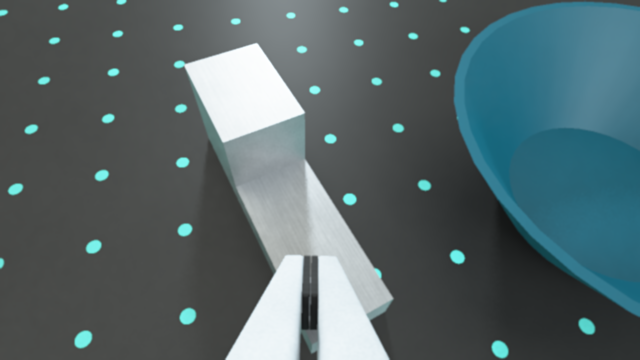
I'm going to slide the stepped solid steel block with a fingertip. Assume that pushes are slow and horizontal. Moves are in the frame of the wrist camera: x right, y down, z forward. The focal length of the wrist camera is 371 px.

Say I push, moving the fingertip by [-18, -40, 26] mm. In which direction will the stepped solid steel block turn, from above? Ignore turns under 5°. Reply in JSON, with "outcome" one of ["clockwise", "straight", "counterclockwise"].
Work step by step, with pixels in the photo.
The push goes from [310, 270] to [264, 149].
In the photo, it goes mostly up.
The center of mass is at [268, 167]. Projected to the push's height, it's at [266, 154].
The push's line passes through the center of mass.
Pushing up, through the center of mass, slides it with almost no turn.
Answer: {"outcome": "straight"}

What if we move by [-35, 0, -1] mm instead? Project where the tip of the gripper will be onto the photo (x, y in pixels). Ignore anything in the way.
[195, 271]

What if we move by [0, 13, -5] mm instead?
[310, 317]

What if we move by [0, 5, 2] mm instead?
[310, 285]

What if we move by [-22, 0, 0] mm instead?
[238, 270]

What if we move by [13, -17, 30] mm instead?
[345, 209]

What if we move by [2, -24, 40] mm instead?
[318, 190]

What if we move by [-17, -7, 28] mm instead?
[269, 235]
